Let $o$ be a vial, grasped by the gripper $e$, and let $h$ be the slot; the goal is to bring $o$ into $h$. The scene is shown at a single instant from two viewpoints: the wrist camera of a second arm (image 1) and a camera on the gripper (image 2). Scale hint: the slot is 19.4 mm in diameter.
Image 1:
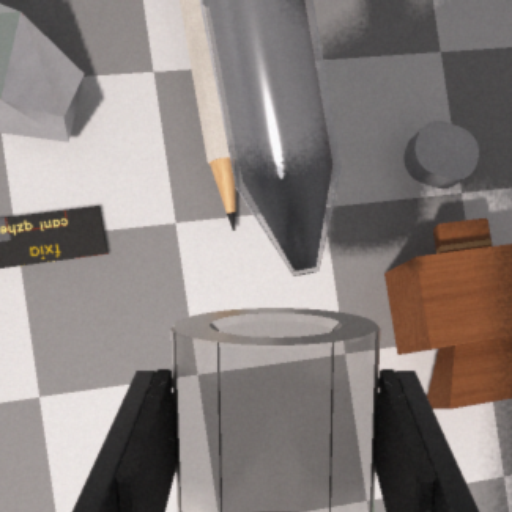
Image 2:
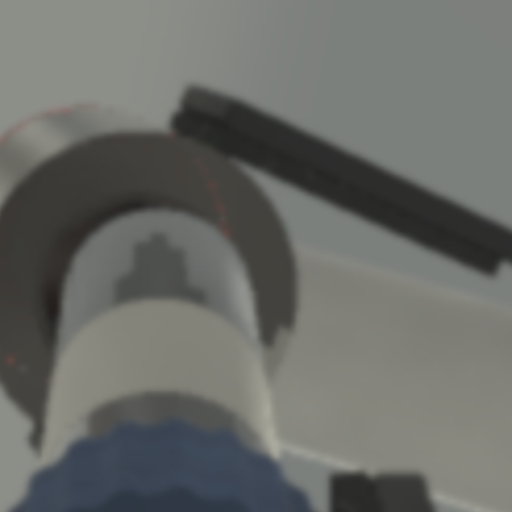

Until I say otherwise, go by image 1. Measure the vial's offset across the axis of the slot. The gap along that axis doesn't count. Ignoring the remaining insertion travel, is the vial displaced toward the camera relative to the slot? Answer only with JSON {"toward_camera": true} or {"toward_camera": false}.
{"toward_camera": false}
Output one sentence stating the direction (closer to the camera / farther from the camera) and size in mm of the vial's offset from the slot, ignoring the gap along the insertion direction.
The vial is 1.6 mm farther from the camera.
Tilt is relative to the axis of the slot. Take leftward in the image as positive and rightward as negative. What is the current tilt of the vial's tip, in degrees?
-11°
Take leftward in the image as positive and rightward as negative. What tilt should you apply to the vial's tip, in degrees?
11°
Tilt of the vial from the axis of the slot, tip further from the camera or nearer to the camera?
nearer
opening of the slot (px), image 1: (275,324)
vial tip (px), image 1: (306,273)
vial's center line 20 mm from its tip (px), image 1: (283,150)
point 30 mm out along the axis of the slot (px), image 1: (275,134)
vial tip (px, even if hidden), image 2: (156,257)
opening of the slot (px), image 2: (137,297)
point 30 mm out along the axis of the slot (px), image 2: (185,345)
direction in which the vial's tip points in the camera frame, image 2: [0.01, -0.37, 0.93]
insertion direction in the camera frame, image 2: [-0.14, -0.23, 0.96]
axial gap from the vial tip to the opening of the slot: 8.2 mm
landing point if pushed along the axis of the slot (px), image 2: (144,247)
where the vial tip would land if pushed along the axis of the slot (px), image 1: (305,322)
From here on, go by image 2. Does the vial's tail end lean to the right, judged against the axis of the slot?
no
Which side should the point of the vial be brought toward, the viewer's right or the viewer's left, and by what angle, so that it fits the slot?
The viewer's left, 8°
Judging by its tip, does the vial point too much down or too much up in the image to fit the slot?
up
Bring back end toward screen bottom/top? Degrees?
Toward screen top, 8°
